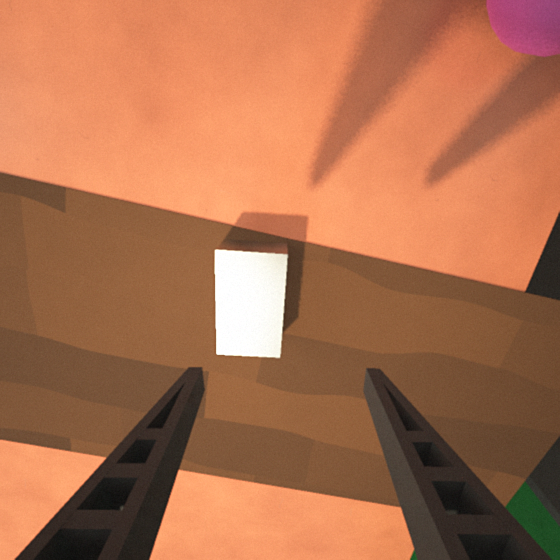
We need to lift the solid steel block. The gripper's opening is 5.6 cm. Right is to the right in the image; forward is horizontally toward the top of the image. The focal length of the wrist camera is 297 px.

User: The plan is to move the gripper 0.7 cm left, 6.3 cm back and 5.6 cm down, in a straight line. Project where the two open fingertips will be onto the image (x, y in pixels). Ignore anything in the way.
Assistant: (225, 402) and (318, 402)

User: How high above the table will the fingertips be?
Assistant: 4.0 cm

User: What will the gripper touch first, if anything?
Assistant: Nothing
